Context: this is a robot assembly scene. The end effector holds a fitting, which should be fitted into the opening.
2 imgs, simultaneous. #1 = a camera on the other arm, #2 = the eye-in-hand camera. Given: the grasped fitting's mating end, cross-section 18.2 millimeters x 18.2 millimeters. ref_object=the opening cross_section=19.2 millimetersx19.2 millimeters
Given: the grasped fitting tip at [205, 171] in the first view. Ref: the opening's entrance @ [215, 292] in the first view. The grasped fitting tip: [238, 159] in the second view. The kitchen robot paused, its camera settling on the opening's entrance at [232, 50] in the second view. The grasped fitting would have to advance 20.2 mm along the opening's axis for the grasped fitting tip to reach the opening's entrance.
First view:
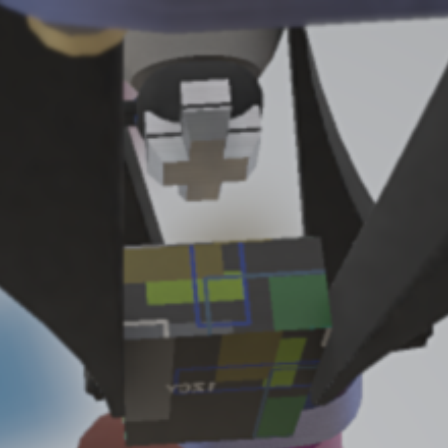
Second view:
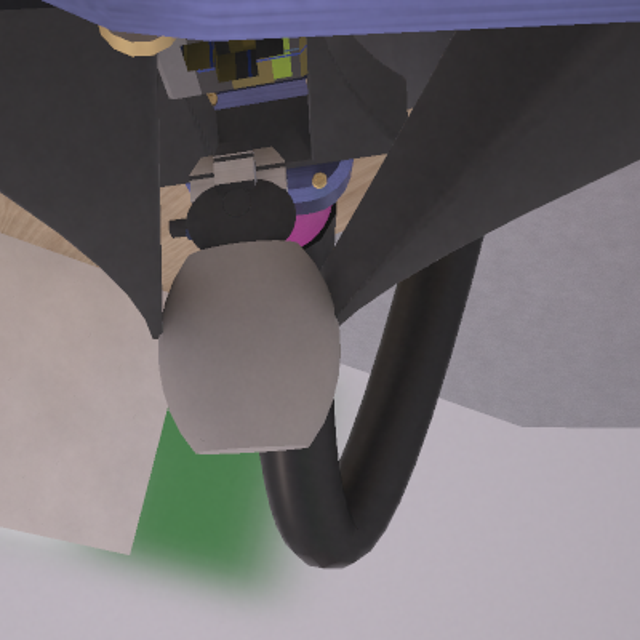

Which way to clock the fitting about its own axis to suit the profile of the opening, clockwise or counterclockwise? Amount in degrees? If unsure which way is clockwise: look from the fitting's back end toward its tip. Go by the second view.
0°
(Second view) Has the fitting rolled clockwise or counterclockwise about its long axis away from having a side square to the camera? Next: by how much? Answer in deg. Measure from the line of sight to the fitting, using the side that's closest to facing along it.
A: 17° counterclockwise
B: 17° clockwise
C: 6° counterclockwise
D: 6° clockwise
C
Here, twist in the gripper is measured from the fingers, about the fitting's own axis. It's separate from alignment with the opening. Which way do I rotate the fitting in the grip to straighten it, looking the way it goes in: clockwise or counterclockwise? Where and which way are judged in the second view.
clockwise
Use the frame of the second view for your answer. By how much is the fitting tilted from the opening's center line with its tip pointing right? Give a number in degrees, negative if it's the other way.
0
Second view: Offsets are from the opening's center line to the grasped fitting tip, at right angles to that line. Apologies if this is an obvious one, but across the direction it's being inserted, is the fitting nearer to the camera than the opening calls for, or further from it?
further
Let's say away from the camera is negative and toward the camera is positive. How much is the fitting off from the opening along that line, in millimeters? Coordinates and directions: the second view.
-3 mm
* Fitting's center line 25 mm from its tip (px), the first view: [192, 47]
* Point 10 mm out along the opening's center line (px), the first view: [210, 238]
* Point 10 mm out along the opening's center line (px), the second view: [235, 99]
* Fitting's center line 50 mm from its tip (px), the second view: [249, 412]
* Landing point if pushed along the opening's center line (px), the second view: [233, 60]
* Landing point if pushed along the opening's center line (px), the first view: [215, 280]
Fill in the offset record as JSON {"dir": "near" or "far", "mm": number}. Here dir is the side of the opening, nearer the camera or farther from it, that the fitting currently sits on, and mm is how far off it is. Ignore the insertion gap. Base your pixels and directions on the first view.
{"dir": "near", "mm": 3}
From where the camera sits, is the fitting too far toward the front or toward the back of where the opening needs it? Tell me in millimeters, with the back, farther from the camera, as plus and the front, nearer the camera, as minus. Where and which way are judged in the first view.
-3 mm
